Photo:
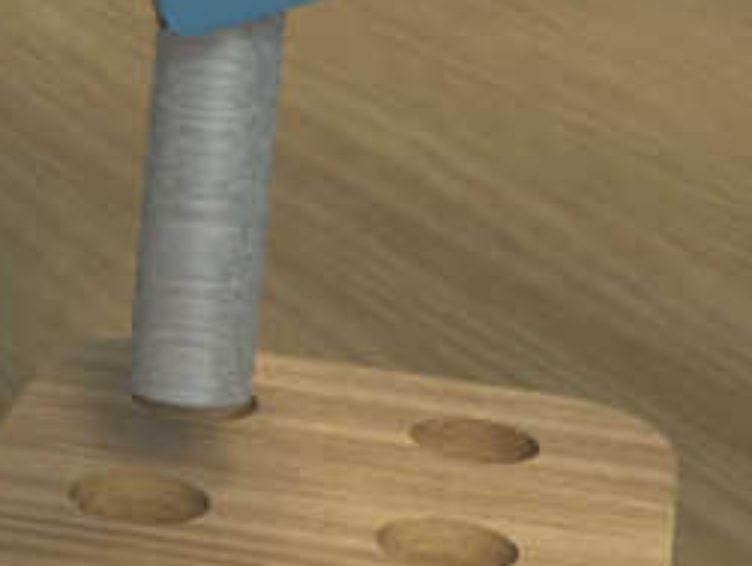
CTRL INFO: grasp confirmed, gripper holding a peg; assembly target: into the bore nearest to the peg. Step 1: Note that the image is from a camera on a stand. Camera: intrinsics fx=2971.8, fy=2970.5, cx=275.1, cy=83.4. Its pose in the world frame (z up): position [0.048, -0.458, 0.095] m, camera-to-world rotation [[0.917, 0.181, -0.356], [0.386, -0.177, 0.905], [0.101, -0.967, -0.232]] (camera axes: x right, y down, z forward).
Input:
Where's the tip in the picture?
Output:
(188, 405)

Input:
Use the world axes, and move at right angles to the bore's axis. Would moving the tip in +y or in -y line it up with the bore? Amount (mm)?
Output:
-y, 2 mm

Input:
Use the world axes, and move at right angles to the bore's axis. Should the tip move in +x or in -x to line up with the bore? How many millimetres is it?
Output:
-x, 2 mm

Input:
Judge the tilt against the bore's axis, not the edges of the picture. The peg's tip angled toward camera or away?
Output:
toward

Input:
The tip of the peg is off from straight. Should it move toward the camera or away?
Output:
away

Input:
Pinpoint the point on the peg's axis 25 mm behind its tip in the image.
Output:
(219, 46)

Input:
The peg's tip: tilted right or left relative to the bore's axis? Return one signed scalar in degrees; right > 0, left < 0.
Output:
1

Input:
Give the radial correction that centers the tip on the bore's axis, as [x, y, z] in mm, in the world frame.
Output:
[-2.2, -1.8, 0.0]

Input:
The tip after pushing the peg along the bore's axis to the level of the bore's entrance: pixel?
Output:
(179, 497)

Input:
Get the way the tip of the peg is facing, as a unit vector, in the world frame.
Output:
[0.05, -0.09, -0.99]

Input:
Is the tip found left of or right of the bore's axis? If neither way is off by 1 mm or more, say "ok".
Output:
right

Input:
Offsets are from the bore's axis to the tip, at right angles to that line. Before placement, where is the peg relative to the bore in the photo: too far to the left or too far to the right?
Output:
It's too far to the right.

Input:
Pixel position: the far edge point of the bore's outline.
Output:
(142, 472)

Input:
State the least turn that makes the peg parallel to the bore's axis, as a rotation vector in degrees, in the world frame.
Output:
[5, 3, 0]

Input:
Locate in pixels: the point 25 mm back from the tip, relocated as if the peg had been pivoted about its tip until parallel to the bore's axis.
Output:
(223, 53)

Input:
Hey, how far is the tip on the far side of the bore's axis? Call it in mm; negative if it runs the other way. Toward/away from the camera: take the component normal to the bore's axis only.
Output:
1

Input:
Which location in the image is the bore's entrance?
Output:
(139, 497)
